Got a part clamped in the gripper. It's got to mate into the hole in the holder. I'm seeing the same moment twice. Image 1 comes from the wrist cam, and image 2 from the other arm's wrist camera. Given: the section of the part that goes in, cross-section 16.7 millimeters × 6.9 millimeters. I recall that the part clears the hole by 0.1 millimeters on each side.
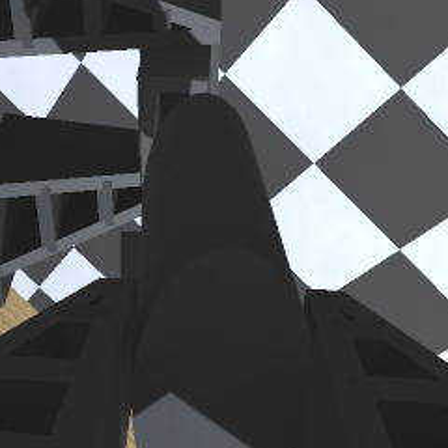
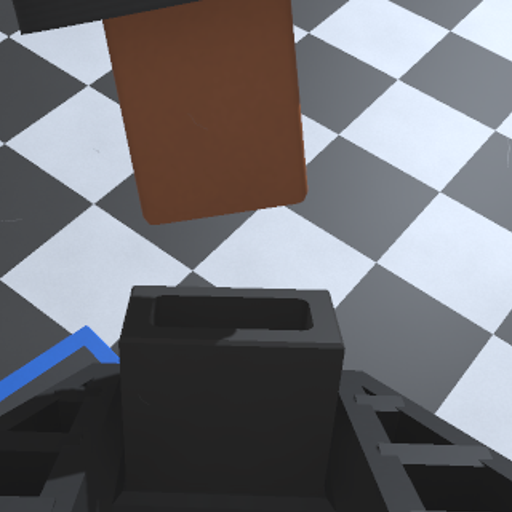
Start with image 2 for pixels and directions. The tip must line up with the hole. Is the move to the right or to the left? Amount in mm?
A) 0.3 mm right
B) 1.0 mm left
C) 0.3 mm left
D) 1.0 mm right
D
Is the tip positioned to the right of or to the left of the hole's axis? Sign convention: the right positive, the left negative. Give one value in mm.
-1.0
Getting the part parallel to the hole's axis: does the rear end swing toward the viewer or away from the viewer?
toward
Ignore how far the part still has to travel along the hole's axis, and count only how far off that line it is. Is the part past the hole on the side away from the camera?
Yes
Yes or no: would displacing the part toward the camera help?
Yes
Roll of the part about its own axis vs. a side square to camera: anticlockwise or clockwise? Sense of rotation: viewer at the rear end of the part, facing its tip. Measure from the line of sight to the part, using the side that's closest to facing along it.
clockwise
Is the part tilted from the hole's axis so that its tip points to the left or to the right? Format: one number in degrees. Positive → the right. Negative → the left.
11
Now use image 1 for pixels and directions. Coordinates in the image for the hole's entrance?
(173, 136)
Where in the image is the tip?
(195, 160)
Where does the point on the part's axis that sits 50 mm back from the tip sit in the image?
(210, 297)
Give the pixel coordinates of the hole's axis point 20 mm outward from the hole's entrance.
(166, 194)
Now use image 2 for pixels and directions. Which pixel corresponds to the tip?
(225, 205)
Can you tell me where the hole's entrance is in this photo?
(230, 312)
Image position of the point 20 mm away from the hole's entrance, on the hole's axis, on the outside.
(240, 116)
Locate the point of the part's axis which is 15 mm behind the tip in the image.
(202, 47)
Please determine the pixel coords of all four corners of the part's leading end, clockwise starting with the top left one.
(154, 208), (301, 185), (305, 202), (147, 226)
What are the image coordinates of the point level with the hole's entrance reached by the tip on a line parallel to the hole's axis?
(222, 293)
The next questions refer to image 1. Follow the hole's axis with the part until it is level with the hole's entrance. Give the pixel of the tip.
(197, 132)
